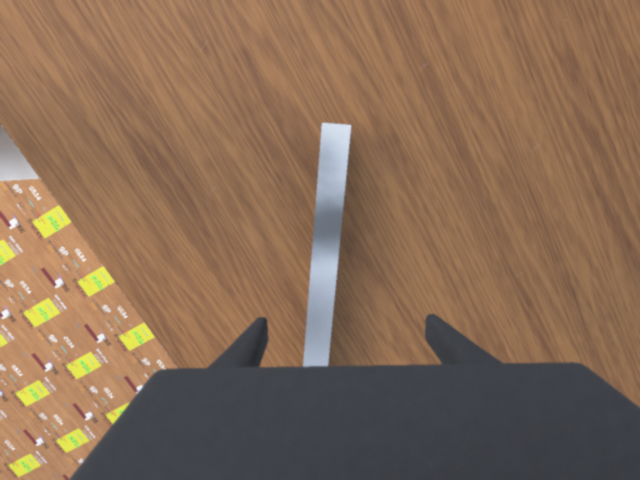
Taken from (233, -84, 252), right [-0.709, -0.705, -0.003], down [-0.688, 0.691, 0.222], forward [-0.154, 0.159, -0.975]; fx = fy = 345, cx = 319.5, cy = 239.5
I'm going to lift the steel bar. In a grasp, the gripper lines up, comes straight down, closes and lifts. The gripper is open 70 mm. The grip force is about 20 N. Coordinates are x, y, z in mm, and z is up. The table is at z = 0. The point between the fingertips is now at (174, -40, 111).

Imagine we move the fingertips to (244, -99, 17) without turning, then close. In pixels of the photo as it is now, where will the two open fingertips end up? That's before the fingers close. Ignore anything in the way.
(271, 132) and (378, 130)

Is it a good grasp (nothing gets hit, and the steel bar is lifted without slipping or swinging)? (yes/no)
no

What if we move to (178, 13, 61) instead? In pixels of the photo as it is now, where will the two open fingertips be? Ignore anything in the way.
(215, 343) and (330, 341)

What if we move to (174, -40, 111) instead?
(268, 329) and (424, 326)
